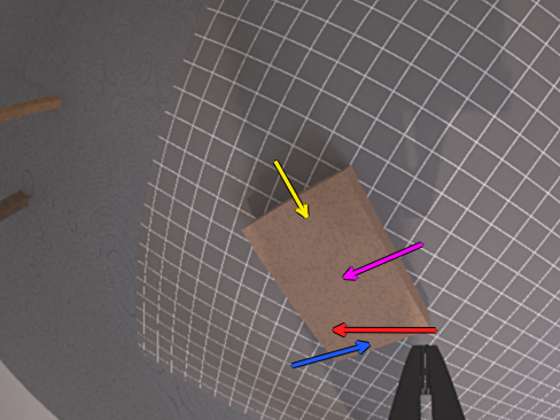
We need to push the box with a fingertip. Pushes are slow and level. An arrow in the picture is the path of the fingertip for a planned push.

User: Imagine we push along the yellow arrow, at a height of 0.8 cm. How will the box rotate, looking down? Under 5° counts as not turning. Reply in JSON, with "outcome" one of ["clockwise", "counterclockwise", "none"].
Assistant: {"outcome": "none"}
